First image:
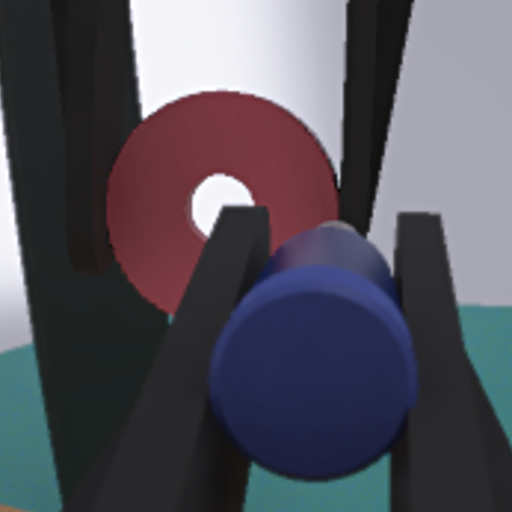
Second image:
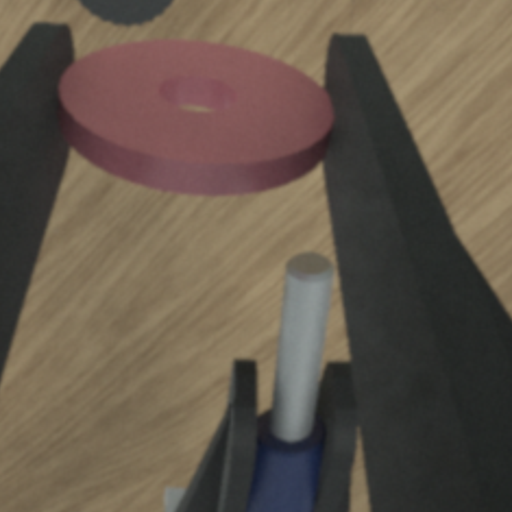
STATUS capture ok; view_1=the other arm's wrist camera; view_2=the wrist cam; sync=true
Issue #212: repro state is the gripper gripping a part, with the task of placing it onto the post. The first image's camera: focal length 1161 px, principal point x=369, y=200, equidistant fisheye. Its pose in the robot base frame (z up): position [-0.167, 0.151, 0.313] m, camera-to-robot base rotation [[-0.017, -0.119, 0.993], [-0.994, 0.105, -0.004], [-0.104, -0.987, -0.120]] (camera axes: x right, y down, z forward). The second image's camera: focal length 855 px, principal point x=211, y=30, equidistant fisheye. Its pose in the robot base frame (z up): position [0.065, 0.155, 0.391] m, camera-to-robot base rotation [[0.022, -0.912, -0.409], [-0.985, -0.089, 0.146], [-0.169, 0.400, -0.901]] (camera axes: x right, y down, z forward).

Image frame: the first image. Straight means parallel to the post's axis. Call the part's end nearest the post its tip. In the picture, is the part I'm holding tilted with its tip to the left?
Yes

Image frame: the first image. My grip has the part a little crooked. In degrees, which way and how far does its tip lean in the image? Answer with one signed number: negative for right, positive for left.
4°

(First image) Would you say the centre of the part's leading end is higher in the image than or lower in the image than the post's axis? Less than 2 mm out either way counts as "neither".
Higher

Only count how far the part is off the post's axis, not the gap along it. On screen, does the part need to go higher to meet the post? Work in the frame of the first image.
No

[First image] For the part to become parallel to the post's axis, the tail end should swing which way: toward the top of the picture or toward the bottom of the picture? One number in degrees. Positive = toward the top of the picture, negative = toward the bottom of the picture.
0
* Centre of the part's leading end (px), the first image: x=219, y=210
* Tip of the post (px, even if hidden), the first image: x=334, y=249
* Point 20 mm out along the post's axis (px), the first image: x=337, y=233
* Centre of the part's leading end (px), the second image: x=194, y=123
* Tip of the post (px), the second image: x=310, y=263
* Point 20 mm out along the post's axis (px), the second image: x=323, y=148
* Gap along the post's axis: 25 mm
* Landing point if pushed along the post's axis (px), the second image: x=190, y=269
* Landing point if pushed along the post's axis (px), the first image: x=197, y=225
